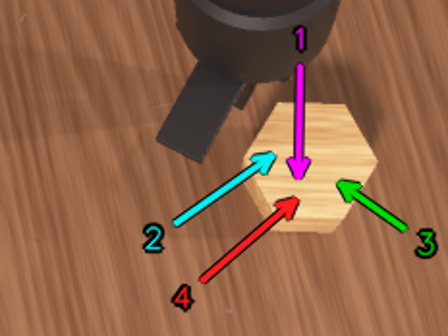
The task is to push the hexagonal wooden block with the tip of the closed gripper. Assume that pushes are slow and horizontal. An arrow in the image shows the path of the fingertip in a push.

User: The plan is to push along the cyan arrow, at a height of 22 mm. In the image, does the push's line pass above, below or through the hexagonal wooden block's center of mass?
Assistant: Above it

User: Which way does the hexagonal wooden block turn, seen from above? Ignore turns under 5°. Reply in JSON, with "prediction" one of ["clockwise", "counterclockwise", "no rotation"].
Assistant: {"prediction": "clockwise"}
